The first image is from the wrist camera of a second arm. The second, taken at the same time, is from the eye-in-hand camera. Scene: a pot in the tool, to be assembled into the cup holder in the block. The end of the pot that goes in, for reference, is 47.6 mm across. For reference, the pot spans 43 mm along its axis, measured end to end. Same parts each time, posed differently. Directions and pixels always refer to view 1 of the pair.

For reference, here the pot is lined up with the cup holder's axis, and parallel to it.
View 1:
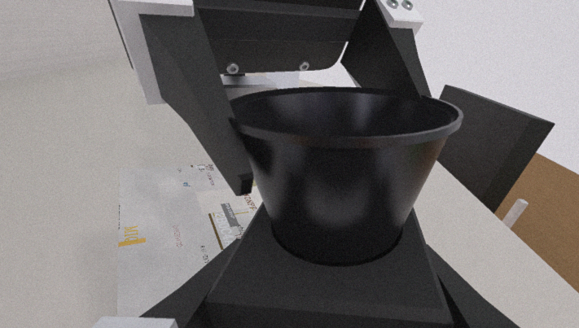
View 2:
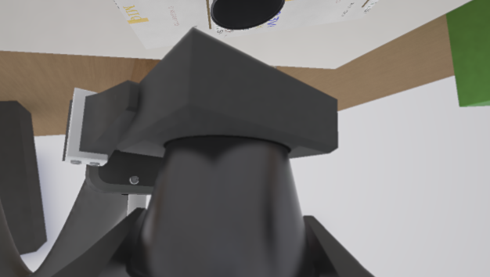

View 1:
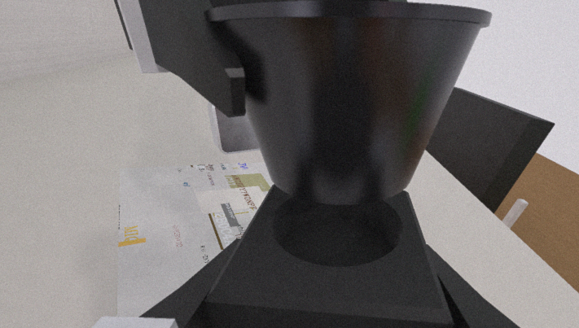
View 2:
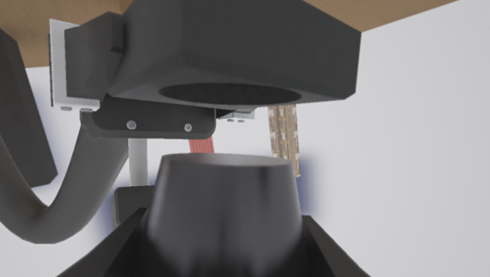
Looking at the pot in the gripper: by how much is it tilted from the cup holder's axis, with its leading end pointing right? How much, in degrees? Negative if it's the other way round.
0.3

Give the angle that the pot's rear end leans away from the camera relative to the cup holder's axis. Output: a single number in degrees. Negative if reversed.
0.1
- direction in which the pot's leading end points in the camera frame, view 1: [-0.01, 0.87, 0.49]
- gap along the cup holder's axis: 22.0 mm

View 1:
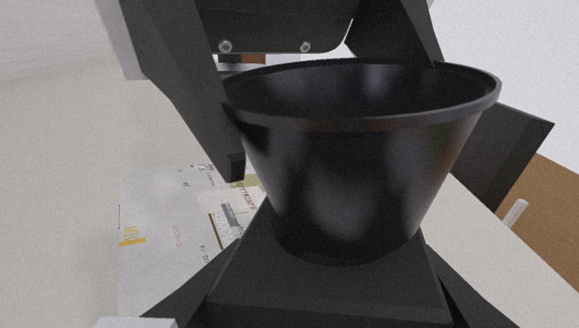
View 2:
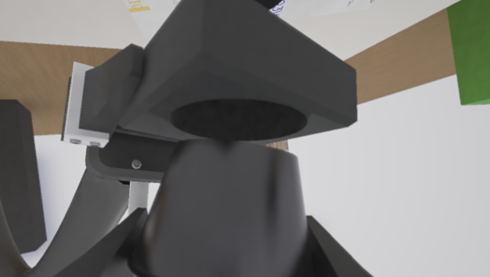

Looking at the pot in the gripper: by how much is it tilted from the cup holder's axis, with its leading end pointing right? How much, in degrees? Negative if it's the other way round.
2.7

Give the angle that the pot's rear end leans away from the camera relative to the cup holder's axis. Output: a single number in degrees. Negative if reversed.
-4.6
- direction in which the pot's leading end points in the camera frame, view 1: [0.04, 0.83, 0.56]
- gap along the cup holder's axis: 9.3 mm

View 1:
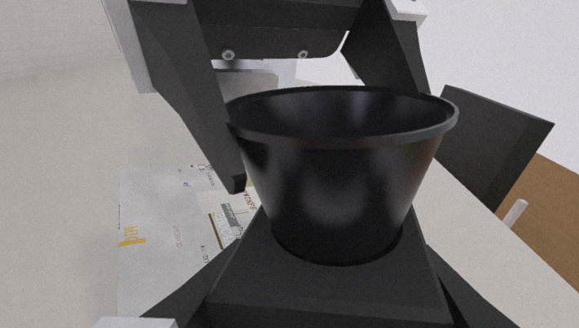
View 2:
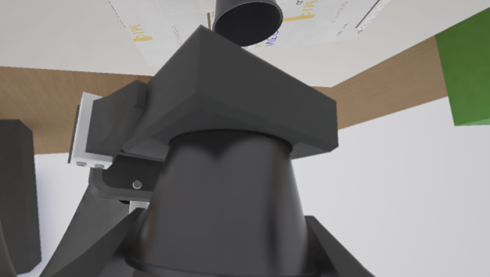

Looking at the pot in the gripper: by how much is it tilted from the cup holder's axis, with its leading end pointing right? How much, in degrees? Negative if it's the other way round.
1.4

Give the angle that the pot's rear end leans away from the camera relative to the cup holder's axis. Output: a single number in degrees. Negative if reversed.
-0.7
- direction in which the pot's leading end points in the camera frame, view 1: [0.01, 0.86, 0.50]
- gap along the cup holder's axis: 0.8 mm
